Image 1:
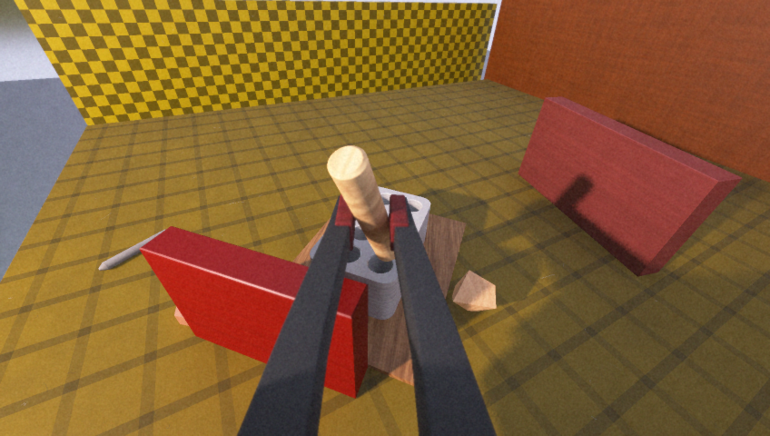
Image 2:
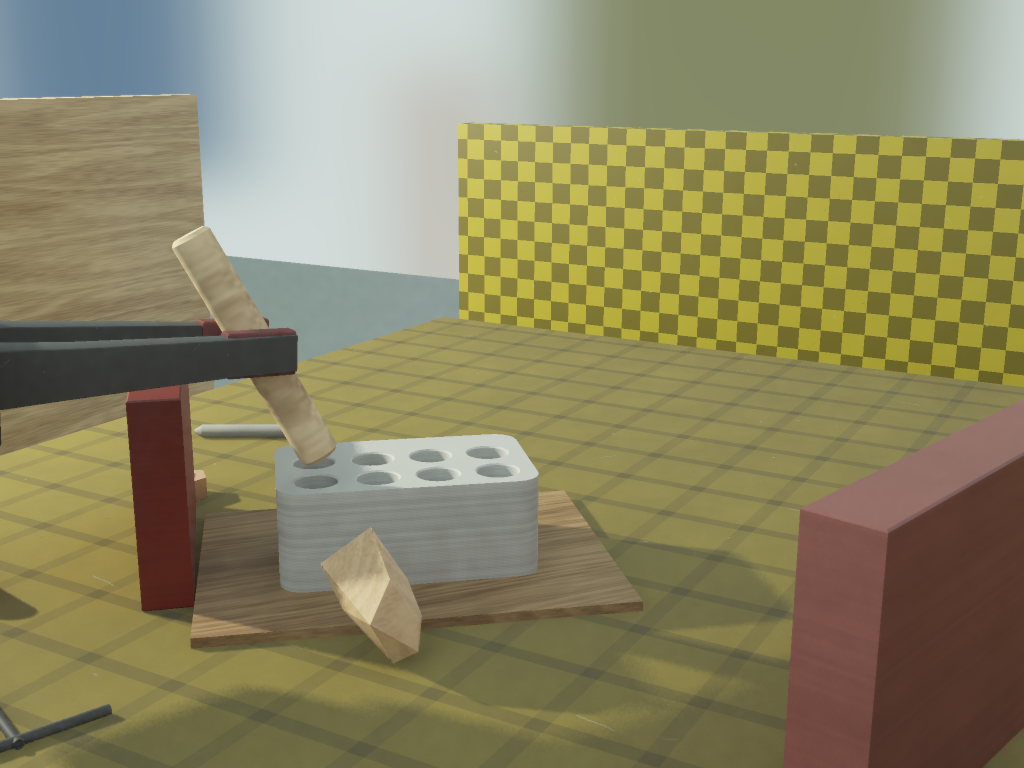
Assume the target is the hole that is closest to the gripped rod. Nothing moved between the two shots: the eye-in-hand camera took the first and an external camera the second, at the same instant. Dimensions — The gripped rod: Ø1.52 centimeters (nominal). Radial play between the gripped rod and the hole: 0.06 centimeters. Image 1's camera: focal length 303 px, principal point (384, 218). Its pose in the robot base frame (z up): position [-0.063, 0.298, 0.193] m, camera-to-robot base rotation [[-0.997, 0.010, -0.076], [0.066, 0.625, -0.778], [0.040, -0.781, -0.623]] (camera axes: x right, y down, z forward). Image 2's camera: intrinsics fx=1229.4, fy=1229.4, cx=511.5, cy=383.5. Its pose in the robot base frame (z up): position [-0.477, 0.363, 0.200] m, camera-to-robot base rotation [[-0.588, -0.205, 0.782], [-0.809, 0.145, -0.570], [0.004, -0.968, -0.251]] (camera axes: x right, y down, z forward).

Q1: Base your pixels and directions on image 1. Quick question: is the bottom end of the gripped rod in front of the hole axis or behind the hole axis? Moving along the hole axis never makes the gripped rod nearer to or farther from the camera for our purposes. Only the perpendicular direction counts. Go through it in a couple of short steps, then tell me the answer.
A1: Image 1: tip at (387, 250), hole at (380, 263)
Image 2: tip at (321, 456), hole at (316, 481)
Let g be the gap along the axis, d the offset away from image 1's camera, and s the offset to the right in image 1
s ≈ 4.2 mm
In image 1 it looks 8.0 mm out along the axis: 0.68 g + 0.73 d - 0.01 s = 8.0
In image 2 it looks 2.2 mm across the axis (right is positive): 0.94 d + 0.35 s = 2.2
Solving: g = 11.0 mm, d = 0.8 mm
=> Behind
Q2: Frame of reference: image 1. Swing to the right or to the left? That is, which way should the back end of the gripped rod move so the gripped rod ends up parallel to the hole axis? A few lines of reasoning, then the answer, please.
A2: Tip at (387, 250)
50 mm back along its center line: (371, 215)
If it were straight, that would be at (392, 183)
The difference has a component of 18.2 px to the left
At about 1.96 px/mm, that's 18.2 / 1.96 = 9.3 mm
Its back end leans asin(9.3 / 50) = 11° that way, so its tip points to the right
=> Right
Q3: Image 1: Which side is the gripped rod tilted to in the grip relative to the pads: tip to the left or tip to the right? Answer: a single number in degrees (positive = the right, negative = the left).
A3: +12
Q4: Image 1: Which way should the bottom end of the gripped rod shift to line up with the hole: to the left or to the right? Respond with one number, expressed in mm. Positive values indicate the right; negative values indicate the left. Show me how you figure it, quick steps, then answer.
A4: Tip at (387, 250), hole at (380, 263)
Gap along the axis ≈ 11.0 mm
Pushed straight in, it lands at (387, 262)
Its miss has a component of 6.5 px to the right
Scale that way ≈ 1.52 px/mm
Offset = 6.5 / 1.52 = 4.3 mm
=> -4.3
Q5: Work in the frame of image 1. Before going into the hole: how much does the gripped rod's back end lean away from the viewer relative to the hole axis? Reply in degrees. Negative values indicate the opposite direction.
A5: -25
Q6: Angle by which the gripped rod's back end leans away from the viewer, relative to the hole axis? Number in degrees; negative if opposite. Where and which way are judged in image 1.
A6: -25
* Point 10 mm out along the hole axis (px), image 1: (381, 252)
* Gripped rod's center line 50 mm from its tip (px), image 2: (253, 342)
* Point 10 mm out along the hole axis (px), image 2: (315, 456)
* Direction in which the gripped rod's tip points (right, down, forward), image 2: [0.45, 0.85, 0.27]
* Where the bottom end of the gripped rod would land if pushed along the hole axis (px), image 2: (322, 483)
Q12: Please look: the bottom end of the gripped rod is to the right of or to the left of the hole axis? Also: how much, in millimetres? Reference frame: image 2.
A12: Right, 2.2 mm
